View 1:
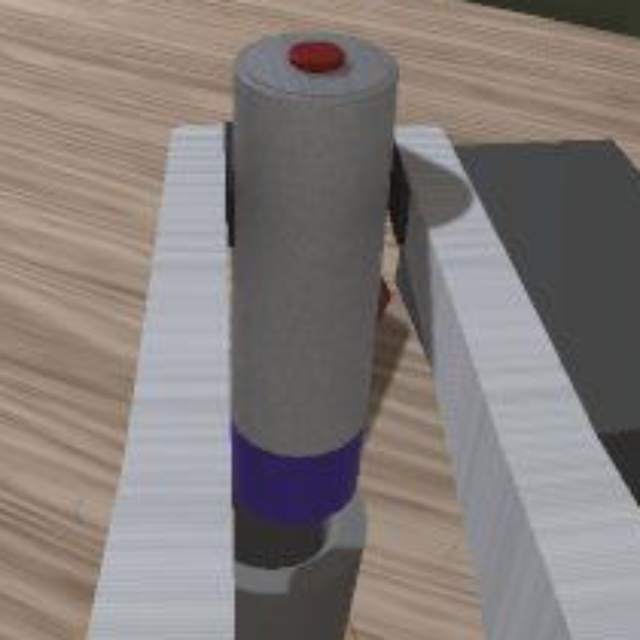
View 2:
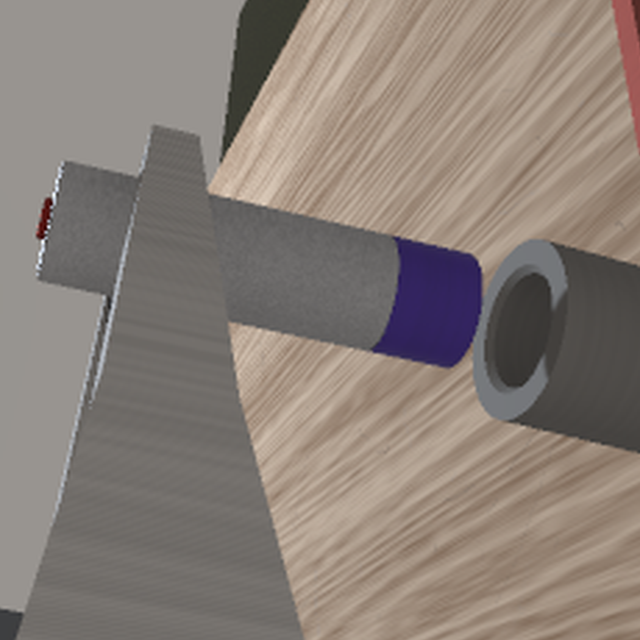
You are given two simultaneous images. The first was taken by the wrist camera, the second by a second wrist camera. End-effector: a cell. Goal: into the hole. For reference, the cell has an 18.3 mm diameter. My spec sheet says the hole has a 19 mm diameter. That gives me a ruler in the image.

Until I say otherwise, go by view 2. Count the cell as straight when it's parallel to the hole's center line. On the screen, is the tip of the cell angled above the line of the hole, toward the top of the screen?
Yes

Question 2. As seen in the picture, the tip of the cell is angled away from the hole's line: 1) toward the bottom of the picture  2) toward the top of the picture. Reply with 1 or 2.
2

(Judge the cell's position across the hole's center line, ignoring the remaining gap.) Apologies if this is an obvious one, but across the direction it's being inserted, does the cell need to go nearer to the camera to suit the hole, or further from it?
further

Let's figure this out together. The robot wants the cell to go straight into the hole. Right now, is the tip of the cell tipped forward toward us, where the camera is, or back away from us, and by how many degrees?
Forward toward us, 1.7 degrees.
